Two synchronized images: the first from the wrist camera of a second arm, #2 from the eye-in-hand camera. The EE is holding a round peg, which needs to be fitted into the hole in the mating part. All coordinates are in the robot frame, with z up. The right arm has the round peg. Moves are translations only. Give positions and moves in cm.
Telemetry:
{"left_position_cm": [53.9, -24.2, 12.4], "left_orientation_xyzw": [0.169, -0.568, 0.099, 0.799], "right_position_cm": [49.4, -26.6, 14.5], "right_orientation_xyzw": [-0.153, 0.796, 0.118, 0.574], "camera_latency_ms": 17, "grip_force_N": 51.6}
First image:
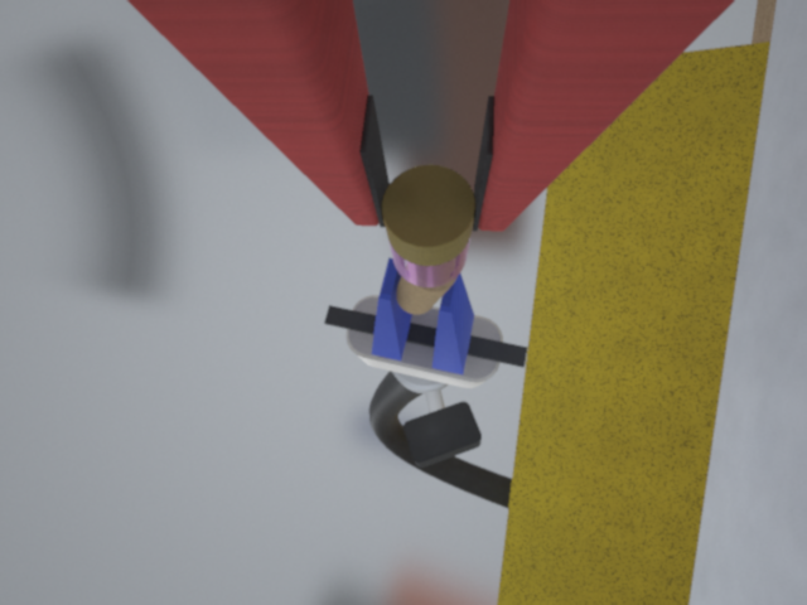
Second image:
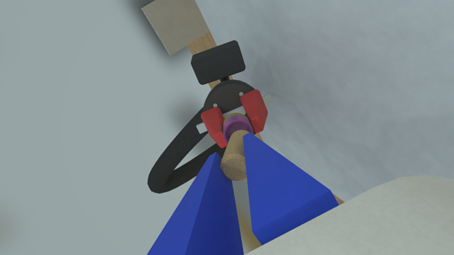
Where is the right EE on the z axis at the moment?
14.5
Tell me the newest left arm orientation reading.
[0.169, -0.568, 0.099, 0.799]
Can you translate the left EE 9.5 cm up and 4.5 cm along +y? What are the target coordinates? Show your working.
Now at [53.9, -24.2, 12.4]
Move by [0.0, 4.5, 9.5]
x: 53.9 + 0.0 = 53.9
y: -24.2 + 4.5 = -19.7
z: 12.4 + 9.5 = 21.9
=> [53.9, -19.7, 21.9]
